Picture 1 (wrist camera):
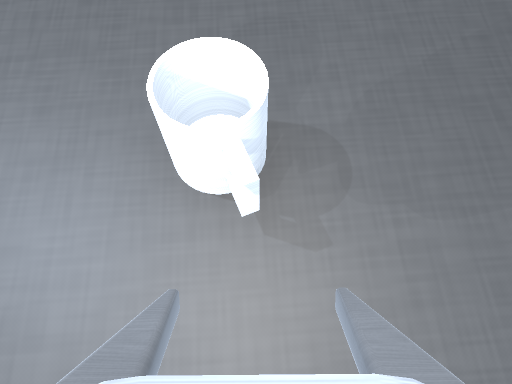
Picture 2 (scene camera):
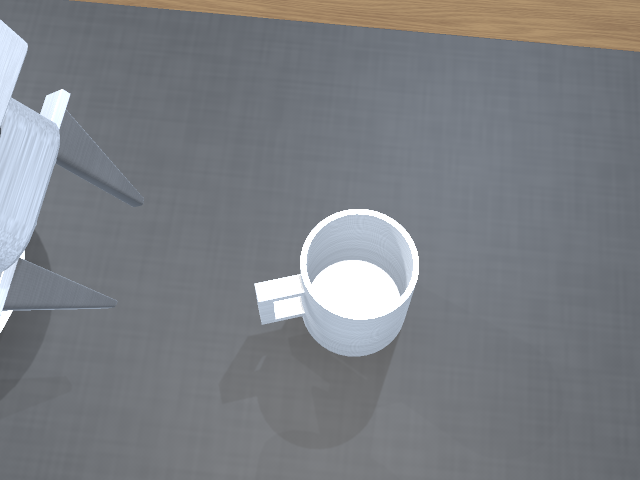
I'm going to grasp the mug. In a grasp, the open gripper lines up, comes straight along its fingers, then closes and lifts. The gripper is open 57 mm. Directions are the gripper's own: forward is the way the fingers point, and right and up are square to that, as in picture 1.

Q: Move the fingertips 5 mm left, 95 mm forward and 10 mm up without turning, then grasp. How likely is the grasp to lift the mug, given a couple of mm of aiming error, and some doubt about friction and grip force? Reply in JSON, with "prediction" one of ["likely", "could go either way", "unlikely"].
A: {"prediction": "unlikely"}
